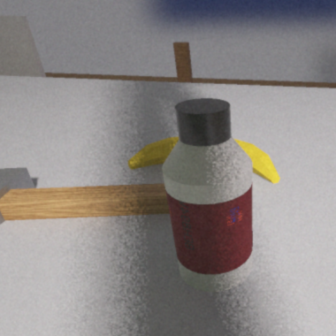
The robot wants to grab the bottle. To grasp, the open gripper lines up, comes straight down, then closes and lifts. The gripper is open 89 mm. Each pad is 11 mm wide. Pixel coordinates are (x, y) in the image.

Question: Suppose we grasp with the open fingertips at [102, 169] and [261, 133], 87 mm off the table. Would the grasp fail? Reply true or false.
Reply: false
